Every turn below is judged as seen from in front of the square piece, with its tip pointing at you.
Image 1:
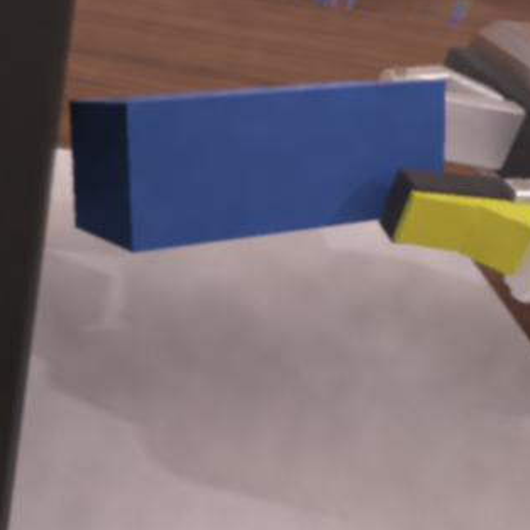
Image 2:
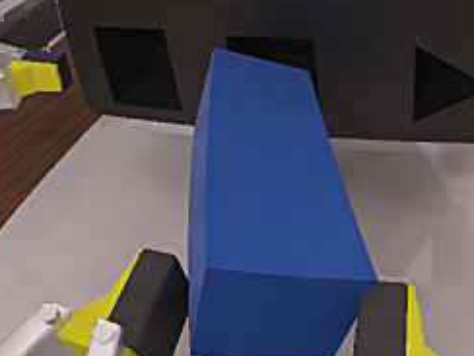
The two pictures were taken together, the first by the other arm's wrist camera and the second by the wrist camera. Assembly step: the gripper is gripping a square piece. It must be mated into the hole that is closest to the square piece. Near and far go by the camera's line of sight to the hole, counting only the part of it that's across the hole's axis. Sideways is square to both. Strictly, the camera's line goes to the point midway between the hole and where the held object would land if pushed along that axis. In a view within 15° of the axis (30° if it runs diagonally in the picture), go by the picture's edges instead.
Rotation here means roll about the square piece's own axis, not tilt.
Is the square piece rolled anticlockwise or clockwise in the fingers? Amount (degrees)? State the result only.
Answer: Anticlockwise, 23°
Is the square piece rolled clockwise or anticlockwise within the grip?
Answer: Anticlockwise
